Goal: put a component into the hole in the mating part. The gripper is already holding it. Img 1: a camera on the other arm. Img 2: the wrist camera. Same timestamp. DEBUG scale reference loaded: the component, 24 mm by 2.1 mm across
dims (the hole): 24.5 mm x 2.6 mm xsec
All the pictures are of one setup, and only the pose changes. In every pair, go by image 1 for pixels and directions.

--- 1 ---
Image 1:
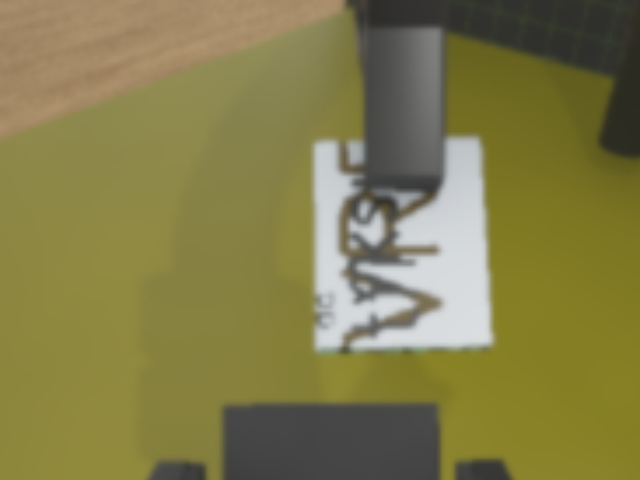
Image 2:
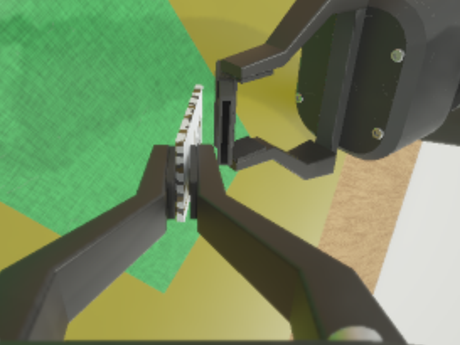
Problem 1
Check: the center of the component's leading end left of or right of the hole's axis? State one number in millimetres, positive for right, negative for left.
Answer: +9.6
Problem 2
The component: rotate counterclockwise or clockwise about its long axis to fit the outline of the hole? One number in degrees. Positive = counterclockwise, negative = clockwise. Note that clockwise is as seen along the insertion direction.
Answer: +1
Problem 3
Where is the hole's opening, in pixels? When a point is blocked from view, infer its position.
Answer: [331, 406]
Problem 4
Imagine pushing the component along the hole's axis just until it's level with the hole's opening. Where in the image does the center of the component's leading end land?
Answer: [404, 418]

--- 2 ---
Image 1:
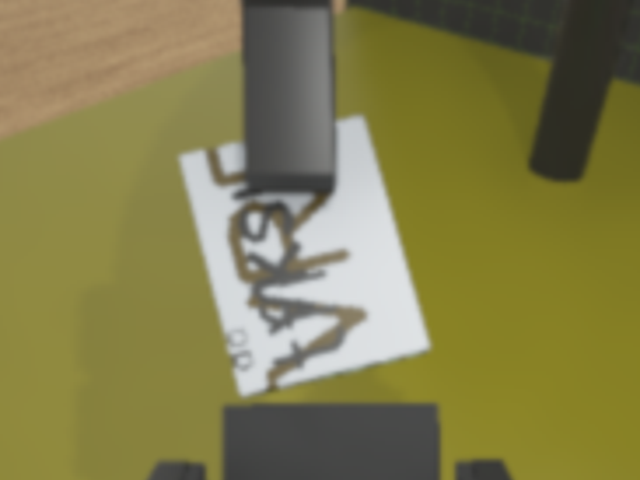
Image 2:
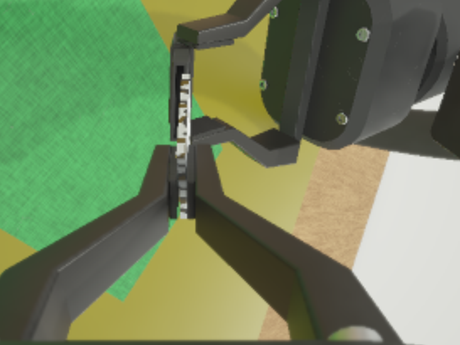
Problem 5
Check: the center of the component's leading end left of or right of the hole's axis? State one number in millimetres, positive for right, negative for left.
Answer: +0.6
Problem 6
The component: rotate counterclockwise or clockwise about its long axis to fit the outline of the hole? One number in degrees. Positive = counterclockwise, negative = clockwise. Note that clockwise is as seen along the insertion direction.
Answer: -3
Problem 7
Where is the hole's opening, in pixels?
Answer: [331, 406]
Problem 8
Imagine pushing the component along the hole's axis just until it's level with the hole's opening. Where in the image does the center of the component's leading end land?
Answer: [336, 402]

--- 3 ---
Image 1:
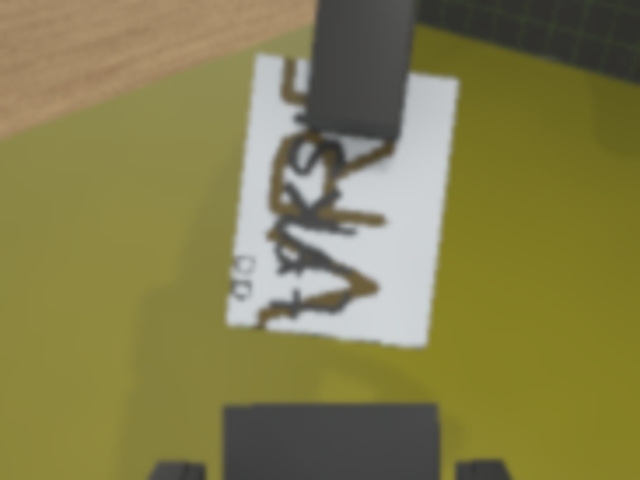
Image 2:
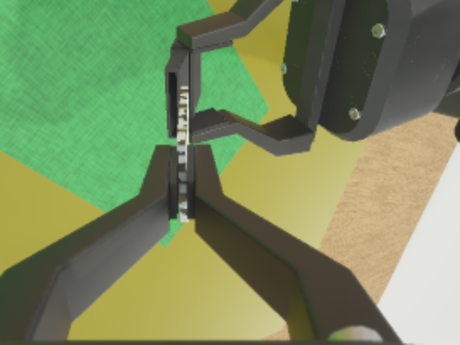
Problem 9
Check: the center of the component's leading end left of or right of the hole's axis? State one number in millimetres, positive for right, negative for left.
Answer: -0.7
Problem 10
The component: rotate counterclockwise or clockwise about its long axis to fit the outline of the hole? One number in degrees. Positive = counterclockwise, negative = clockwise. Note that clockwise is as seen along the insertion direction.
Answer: -1
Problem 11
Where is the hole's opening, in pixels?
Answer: [331, 406]
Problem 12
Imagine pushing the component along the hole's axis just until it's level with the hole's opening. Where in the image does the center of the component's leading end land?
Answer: [326, 398]

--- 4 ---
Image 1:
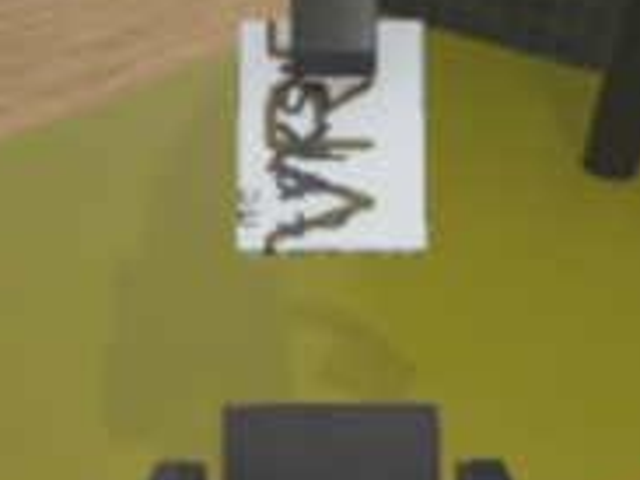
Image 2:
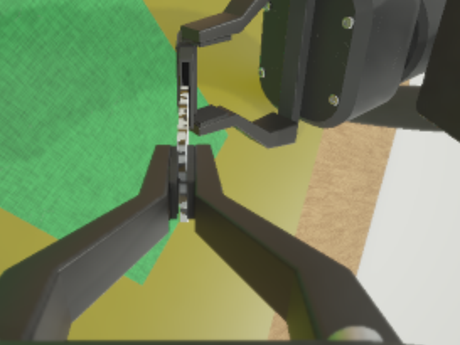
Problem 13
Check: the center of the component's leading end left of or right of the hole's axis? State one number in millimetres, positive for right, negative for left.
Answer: 0.0
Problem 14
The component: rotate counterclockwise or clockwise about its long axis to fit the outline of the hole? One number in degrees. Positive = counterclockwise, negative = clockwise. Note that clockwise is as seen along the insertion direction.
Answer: 0
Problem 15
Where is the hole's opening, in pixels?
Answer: [331, 406]
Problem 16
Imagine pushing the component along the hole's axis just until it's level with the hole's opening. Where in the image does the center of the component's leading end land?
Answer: [331, 406]

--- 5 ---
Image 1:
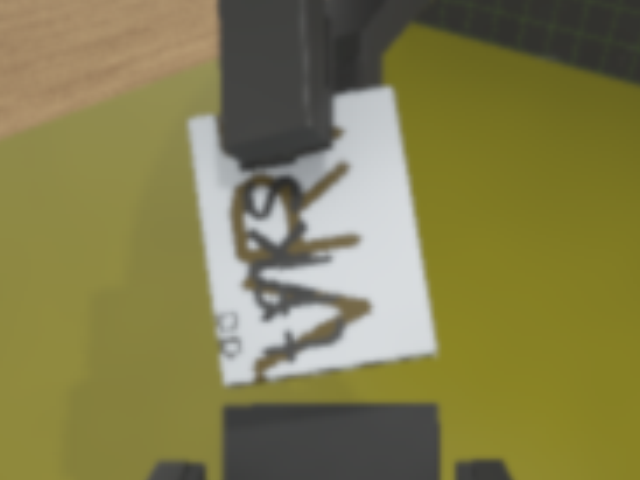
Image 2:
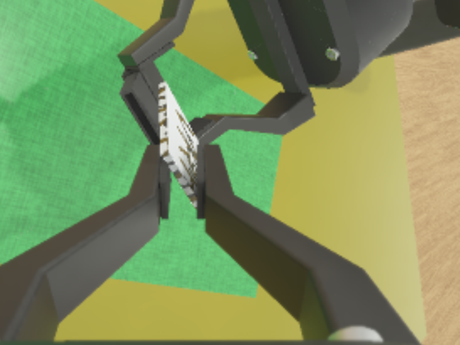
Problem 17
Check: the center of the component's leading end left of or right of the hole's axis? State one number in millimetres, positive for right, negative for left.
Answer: -0.1
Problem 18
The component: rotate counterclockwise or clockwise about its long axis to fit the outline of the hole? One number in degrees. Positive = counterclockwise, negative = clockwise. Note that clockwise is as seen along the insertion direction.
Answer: +2
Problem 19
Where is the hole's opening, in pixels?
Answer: [331, 406]
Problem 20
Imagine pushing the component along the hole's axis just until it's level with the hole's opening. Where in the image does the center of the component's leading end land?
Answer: [330, 387]
